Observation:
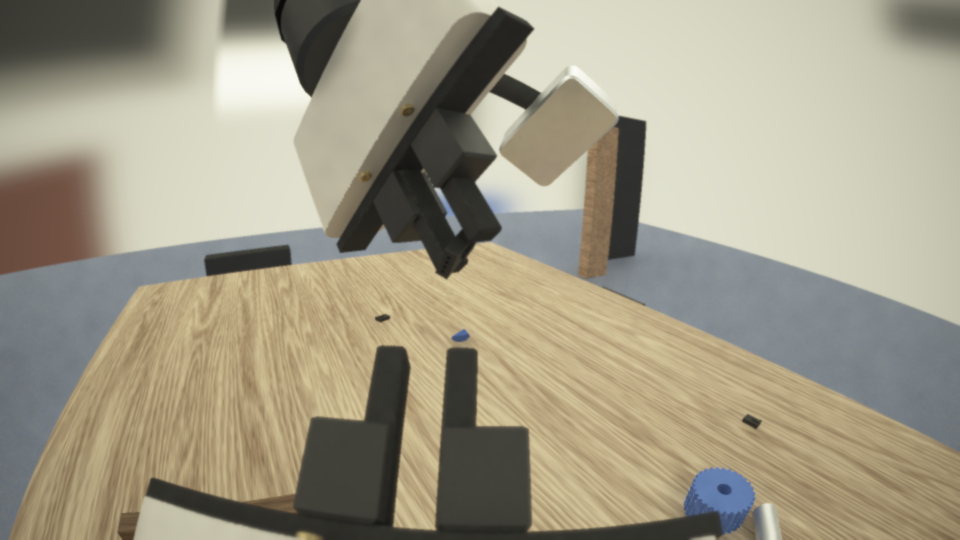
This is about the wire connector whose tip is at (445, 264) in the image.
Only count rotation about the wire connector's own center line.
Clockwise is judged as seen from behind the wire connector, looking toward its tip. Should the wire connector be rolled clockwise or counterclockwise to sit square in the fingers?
Counterclockwise
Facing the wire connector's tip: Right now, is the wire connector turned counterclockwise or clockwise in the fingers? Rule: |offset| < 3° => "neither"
Counterclockwise
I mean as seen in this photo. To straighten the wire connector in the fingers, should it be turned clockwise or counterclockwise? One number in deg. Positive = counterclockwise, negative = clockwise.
-15
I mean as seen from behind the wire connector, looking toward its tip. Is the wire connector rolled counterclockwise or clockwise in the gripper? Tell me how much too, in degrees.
Clockwise, 15°
